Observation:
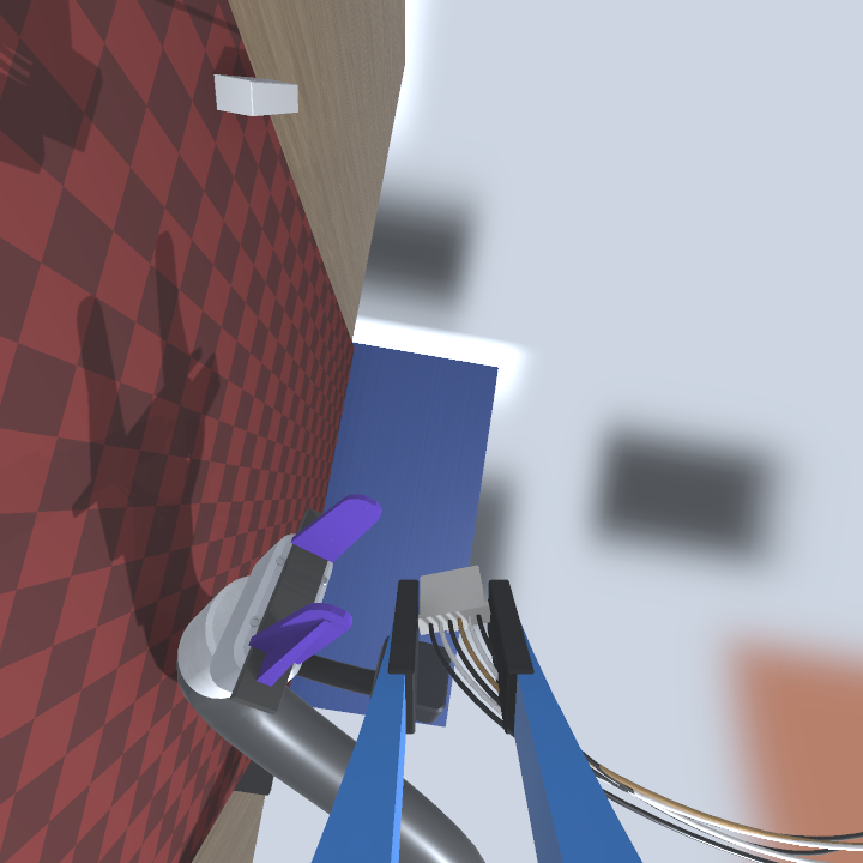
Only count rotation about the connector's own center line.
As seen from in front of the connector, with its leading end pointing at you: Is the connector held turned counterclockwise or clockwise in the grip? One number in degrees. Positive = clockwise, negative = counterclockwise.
12

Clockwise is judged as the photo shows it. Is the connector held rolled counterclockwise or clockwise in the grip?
counterclockwise

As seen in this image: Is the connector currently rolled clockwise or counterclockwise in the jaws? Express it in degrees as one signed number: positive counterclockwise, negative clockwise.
12
